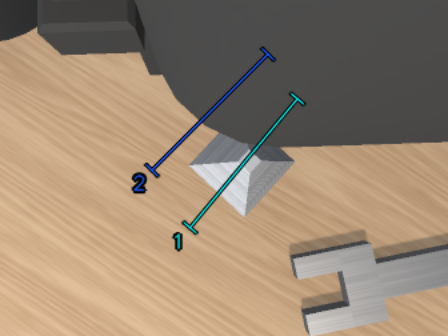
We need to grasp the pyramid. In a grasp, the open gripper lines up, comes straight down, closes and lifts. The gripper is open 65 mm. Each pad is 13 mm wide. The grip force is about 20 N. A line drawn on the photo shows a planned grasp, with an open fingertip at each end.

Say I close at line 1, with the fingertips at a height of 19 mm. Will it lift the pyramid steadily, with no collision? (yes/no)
yes
